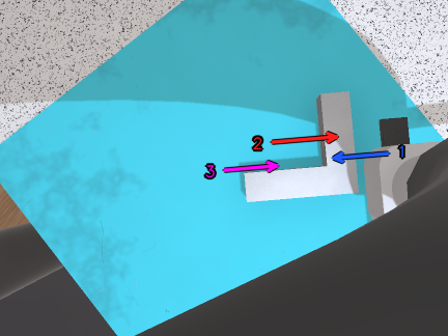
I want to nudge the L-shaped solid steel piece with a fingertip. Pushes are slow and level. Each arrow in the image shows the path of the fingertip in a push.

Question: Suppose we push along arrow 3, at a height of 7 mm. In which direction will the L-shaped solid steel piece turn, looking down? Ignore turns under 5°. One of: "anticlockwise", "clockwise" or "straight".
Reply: straight
